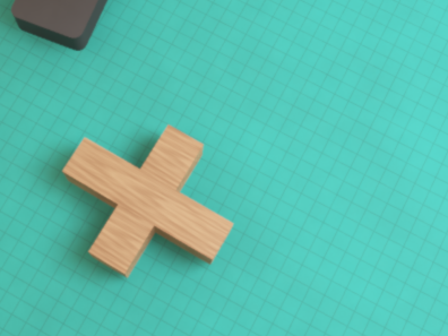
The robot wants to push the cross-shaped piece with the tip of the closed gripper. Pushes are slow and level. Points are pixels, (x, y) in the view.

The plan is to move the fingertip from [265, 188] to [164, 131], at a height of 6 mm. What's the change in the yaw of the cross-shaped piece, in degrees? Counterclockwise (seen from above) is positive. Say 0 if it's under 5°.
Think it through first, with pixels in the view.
In the view, it goes mostly left.
The center of mass is at [147, 201].
The push's line passes above the center of mass.
Pushing left, above the center of mass, turns it counterclockwise.
Answer: 36
